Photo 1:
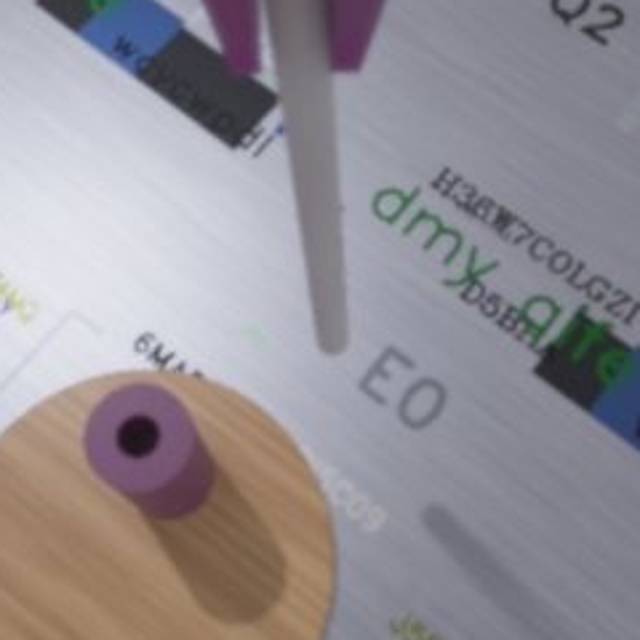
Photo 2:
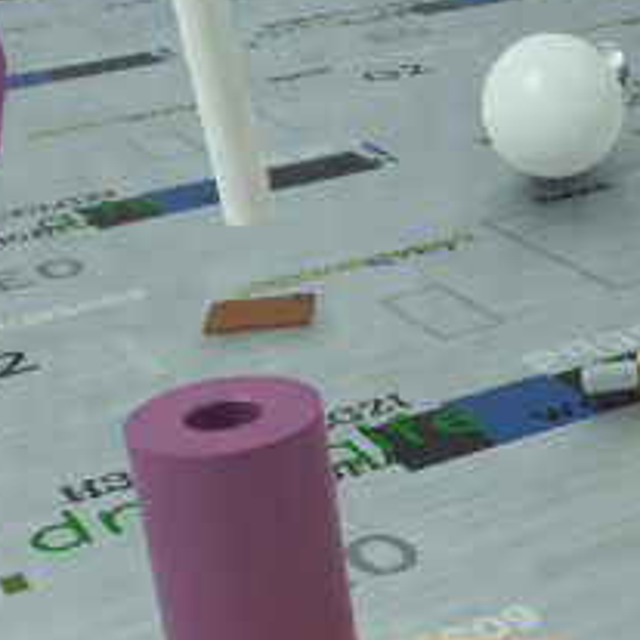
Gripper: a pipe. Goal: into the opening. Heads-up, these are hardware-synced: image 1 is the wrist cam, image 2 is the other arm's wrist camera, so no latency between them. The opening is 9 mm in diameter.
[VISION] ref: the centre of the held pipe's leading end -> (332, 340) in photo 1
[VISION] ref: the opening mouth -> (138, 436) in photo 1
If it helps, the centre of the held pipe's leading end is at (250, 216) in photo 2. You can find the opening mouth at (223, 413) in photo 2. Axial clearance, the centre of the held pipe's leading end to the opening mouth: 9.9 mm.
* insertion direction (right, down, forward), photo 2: [0.07, 0.90, 0.44]
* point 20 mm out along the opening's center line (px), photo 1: (121, 416)
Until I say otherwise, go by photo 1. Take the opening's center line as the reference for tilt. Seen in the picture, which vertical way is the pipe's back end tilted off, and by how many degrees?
Up, 3°
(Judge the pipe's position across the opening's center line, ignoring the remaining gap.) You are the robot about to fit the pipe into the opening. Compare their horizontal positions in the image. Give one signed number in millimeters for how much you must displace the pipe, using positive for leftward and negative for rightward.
+40 mm
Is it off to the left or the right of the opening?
right
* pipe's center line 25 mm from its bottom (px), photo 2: (208, 32)
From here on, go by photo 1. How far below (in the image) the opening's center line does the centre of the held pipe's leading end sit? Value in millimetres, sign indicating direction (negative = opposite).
-18
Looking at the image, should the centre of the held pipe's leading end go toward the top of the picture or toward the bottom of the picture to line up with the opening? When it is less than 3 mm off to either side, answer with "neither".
down
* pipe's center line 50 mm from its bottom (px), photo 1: (321, 239)
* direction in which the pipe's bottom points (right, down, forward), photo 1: [0.06, 0.39, 0.92]
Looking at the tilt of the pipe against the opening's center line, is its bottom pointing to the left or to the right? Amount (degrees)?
right, 3 deg
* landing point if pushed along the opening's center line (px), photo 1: (331, 353)
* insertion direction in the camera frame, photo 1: [0.01, 0.35, 0.94]
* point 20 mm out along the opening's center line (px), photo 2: (195, 248)
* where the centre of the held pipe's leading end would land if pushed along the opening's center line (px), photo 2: (261, 286)
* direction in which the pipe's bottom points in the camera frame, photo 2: [0.13, 0.87, 0.47]
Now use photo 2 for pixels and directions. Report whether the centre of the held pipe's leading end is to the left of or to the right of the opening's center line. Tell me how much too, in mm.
right, 7 mm
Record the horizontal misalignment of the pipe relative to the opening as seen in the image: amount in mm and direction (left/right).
7 mm right
